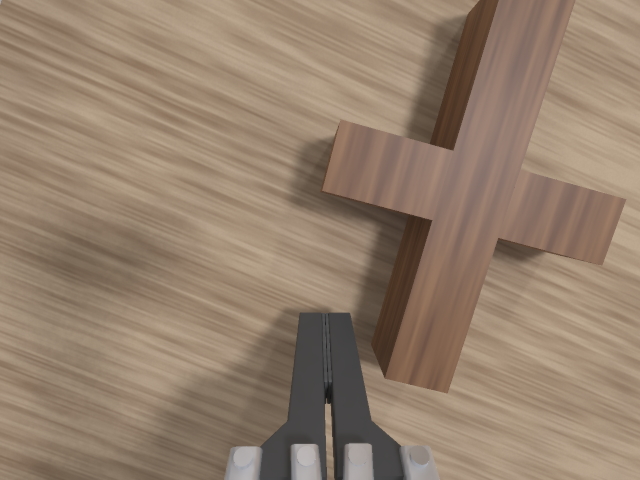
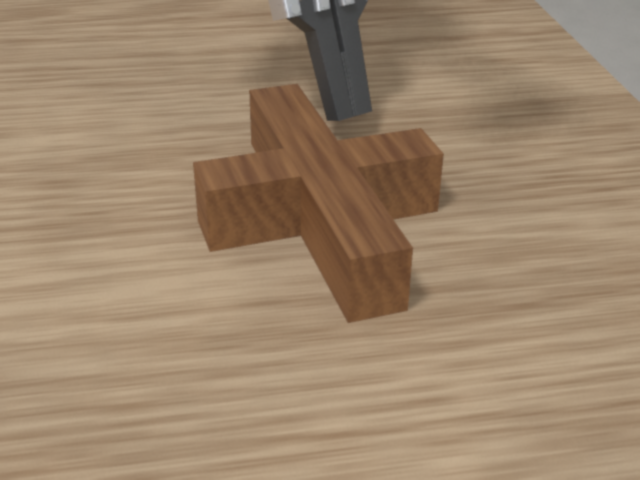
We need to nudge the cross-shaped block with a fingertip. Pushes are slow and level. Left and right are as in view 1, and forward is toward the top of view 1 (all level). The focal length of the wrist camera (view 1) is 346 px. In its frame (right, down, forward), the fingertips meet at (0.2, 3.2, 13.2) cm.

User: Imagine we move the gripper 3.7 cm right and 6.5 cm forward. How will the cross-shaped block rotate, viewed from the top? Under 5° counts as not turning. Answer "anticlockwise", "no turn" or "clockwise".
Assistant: clockwise
